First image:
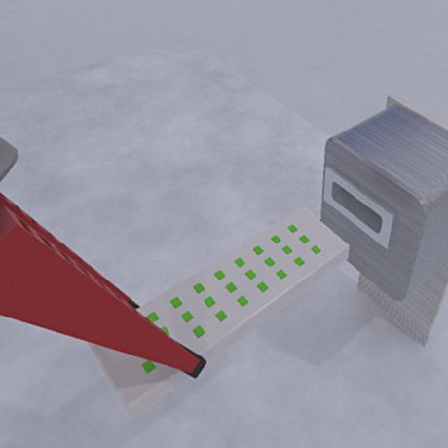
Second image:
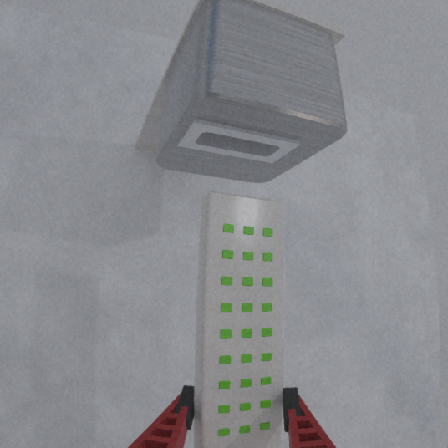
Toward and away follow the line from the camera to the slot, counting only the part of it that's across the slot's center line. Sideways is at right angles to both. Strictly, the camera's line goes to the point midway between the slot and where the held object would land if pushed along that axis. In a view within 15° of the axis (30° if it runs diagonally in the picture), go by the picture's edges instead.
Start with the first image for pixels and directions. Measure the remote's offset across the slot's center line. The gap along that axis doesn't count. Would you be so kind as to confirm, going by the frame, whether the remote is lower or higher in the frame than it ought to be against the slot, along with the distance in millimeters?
Lower, 2.0 mm
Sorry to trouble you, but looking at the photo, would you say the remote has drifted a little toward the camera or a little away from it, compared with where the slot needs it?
toward
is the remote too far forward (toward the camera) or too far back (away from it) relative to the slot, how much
too far forward, 2.3 mm
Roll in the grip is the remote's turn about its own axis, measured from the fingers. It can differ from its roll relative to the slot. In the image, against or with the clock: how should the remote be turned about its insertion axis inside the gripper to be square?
against the clock
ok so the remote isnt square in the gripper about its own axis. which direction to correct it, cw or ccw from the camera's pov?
ccw
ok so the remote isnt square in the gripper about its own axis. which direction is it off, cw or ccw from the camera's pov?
cw
